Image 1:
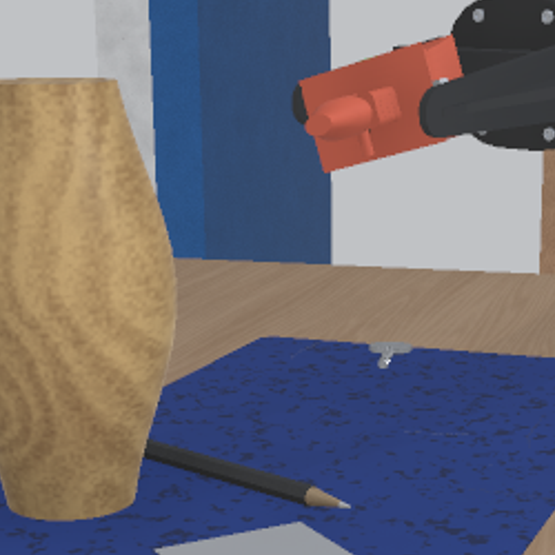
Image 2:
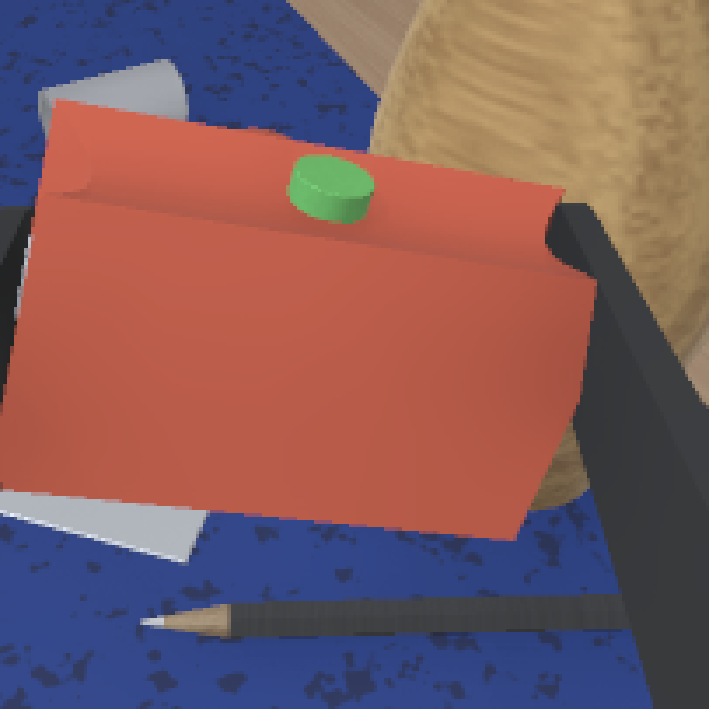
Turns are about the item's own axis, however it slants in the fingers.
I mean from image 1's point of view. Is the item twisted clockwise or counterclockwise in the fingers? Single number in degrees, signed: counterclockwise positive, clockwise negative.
15

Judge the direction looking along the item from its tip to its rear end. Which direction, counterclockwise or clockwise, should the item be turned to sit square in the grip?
clockwise

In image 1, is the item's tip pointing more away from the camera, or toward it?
toward

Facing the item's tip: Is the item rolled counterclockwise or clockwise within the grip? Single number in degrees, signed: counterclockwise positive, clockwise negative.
15

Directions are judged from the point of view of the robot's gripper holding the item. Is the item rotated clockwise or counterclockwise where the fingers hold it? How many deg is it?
clockwise, 15°
